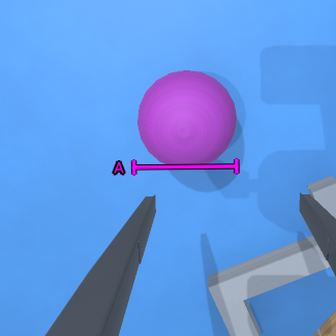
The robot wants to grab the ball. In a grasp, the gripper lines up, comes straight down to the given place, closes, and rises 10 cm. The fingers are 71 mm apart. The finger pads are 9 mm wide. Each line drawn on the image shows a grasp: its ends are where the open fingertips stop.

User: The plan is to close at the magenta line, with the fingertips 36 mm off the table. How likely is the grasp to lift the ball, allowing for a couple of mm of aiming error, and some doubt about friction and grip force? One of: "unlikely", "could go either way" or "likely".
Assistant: unlikely
